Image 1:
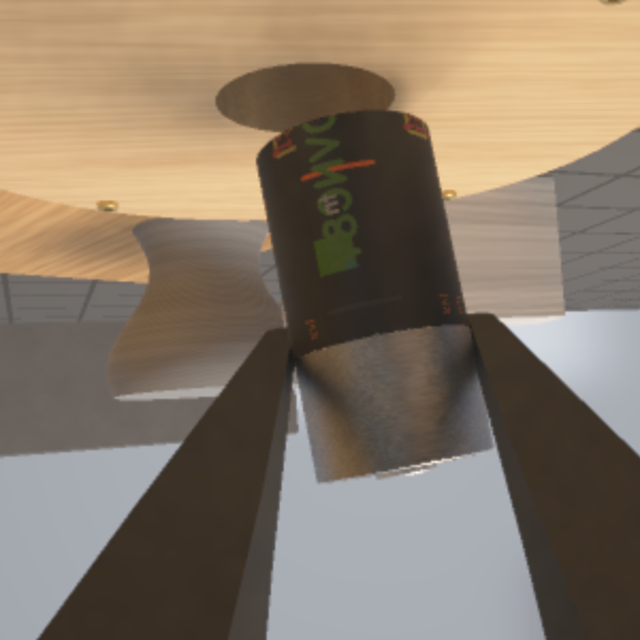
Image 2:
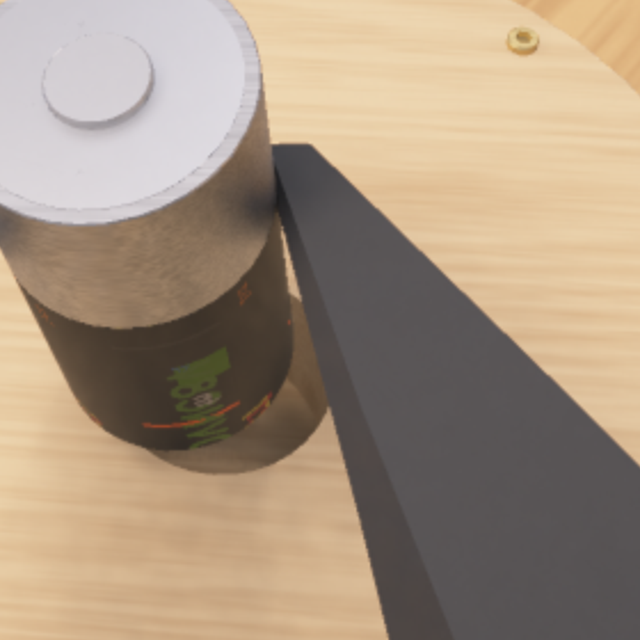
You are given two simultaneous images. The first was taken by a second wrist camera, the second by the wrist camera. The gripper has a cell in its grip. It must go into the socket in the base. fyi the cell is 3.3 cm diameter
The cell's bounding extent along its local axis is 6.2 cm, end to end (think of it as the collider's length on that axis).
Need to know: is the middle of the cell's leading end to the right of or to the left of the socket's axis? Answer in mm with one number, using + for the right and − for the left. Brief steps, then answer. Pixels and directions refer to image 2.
Leading end at [177, 342], socket at [220, 368]
Gap along the axis ≈ 9.2 mm
Pushed straight in, it lands at [178, 371]
Its miss has a component of 41.9 px to the left
Scale that way ≈ 6.79 px/mm
Offset = 41.9 / 6.79 = 6.2 mm
=> -6.2

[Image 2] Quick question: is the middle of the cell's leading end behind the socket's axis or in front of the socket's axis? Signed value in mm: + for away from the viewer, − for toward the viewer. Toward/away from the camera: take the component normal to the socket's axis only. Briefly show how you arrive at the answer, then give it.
Image 2: leading end at [177, 342], socket at [220, 368]
Image 1: leading end at [342, 147], socket at [306, 101]
Let g be the gap along the axis, d the offset away from image 2's camera, and s the offset to the right in image 2
s ≈ -6.2 mm
In image 2 it looks 3.5 mm out along the axis: 0.45 g + 0.89 d + 0.03 s = 3.5
In image 1 it looks 8.4 mm out along the axis: 0.93 g + 0.36 d - 0.01 s = 8.4
Solving: g = 9.2 mm, d = -0.5 mm
=> -0.5

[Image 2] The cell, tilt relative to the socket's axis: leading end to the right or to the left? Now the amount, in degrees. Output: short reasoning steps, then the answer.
Leading end at [177, 342]
50 mm back along its center line: [117, 144]
If it were straight, that would be at [170, 126]
The difference has a component of 53.1 px to the left
At about 9.17 px/mm, that's 53.1 / 9.17 = 5.8 mm
Its tail end leans asin(5.8 / 50) = 7° that way, so its leading end points to the right
=> 7° right

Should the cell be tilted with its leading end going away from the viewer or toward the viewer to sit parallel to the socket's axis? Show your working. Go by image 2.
Leading end at [177, 342]
50 mm back along its center line: [117, 144]
If it were straight, that would be at [170, 126]
The difference has a component of 16.0 px toward the viewer
At about 7.37 px/mm, that's 16.0 / 7.37 = 2.2 mm
Its tail end leans asin(2.2 / 50) = 3° that way, so its leading end points away from the viewer
=> Toward
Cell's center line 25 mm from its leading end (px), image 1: [368, 276]
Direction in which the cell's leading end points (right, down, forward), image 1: [-0.19, -0.98, 0.06]
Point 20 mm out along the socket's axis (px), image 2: [222, 300]
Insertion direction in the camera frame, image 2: [0.04, 0.52, 0.86]
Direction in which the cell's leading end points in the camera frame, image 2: [0.16, 0.47, 0.87]
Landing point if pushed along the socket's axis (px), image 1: [339, 99]

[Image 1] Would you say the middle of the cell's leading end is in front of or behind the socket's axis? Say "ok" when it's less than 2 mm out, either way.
ok
